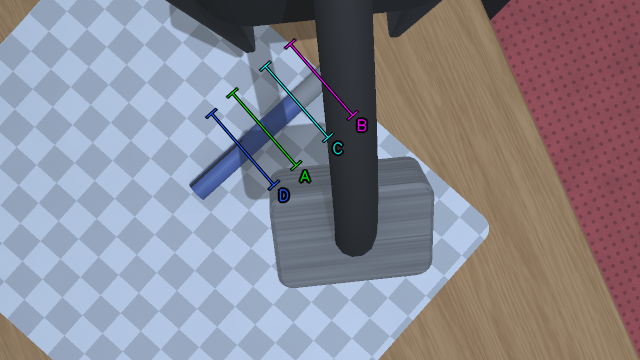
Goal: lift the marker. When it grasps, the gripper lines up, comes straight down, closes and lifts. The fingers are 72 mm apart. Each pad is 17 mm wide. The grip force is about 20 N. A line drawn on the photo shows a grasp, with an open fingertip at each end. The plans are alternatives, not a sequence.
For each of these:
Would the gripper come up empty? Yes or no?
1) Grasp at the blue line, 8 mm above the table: No
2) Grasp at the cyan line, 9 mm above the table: No
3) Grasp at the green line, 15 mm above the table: Yes
